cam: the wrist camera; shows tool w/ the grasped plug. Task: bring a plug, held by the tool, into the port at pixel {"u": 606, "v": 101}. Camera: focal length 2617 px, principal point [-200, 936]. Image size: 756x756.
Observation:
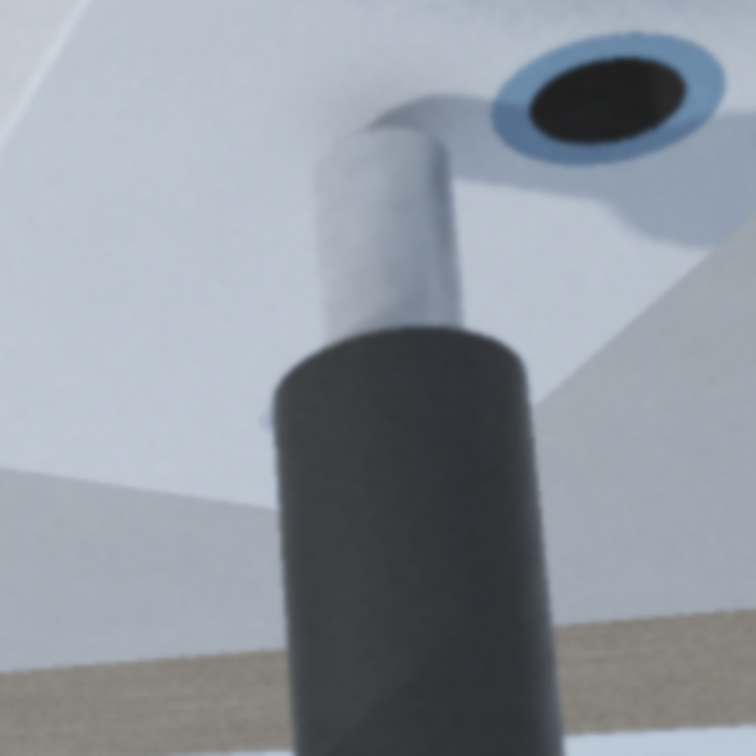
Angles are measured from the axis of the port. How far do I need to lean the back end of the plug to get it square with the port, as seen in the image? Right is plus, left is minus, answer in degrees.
-2.0°
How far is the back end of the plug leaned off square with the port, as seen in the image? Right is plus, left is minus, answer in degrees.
2.0°
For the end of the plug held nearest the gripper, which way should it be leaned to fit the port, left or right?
left
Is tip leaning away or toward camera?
away
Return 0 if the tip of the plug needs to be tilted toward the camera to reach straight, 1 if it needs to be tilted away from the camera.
0
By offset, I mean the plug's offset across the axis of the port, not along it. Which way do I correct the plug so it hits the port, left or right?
right
